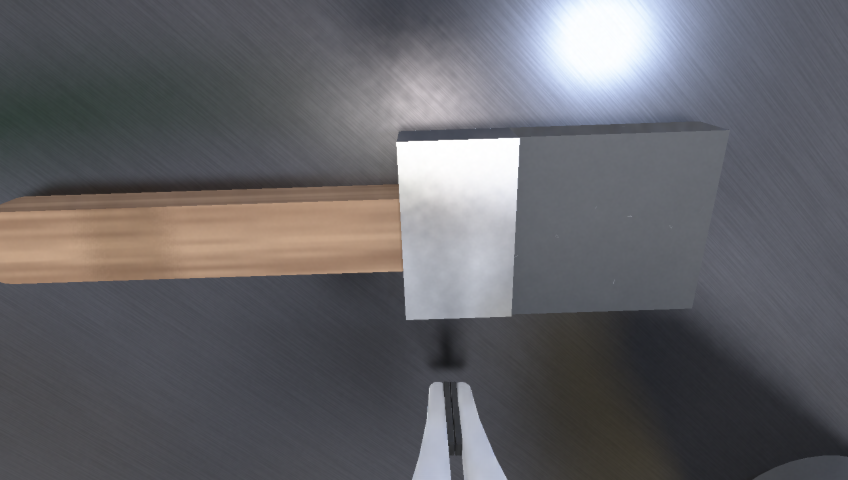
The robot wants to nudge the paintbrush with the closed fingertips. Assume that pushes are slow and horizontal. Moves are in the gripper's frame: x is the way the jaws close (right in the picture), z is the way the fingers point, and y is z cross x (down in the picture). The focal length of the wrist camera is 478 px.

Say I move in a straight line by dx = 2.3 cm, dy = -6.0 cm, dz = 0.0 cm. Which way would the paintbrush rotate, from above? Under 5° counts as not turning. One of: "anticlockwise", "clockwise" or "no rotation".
anticlockwise

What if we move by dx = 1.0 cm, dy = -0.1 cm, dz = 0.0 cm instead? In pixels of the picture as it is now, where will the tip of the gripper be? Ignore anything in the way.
[485, 384]
